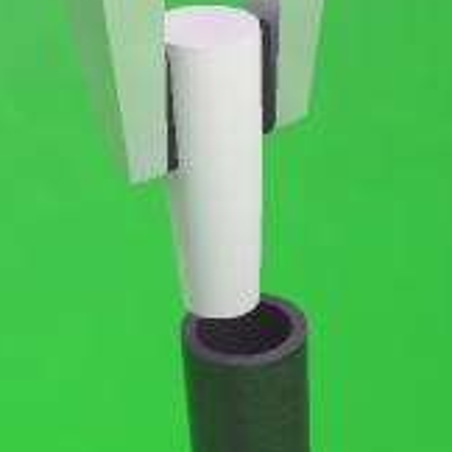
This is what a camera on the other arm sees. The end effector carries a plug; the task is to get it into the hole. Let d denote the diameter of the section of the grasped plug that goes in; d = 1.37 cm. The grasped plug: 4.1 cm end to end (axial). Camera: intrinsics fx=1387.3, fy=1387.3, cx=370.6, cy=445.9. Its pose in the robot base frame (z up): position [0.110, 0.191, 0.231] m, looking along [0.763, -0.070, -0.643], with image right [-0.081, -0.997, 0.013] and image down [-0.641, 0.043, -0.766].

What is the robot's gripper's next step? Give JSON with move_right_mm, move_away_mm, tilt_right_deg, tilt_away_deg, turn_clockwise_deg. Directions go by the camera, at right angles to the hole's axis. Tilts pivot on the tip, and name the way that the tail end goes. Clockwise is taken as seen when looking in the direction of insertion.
{"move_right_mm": 3.1, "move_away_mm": -2.6, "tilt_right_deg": 0, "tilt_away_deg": -2, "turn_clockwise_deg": 0}
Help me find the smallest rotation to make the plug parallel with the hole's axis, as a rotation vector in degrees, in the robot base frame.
[0, -2, 0]
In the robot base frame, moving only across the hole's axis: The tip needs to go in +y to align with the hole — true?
no
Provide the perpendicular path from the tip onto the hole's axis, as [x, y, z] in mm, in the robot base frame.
[-2.5, -3.1, 0.0]
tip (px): (221, 298)
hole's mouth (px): (244, 327)
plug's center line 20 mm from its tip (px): (213, 175)
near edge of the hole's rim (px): (246, 355)
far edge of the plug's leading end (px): (220, 278)
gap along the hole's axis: 4 mm
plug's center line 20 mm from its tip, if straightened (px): (213, 177)
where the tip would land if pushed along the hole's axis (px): (222, 318)
